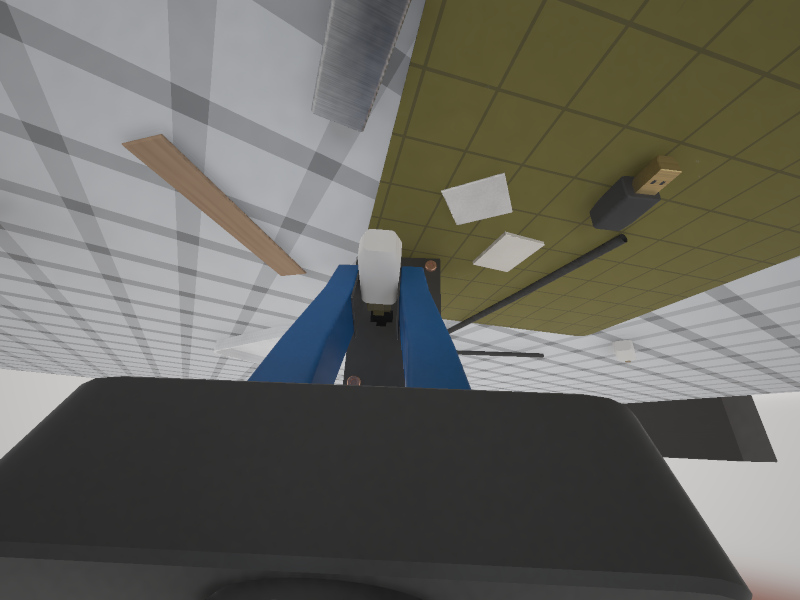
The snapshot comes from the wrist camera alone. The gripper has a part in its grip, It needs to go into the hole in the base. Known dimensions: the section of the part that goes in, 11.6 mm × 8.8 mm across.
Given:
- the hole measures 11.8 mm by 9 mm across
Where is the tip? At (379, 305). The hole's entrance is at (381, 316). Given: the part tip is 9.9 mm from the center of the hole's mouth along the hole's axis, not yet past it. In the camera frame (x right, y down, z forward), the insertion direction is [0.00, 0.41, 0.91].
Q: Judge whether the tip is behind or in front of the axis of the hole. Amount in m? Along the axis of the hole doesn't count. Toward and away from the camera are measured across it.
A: 0.002 m behind
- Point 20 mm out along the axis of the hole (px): (379, 301)

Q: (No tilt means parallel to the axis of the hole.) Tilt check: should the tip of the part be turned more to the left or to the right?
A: right

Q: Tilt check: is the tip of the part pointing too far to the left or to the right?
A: left
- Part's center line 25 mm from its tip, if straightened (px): (376, 283)
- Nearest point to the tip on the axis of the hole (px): (380, 309)

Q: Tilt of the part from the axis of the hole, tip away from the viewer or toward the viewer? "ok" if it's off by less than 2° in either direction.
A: Toward
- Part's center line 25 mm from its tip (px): (379, 280)
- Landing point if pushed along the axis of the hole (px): (380, 313)

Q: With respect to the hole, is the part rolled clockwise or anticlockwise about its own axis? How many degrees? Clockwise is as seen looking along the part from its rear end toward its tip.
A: 1° clockwise
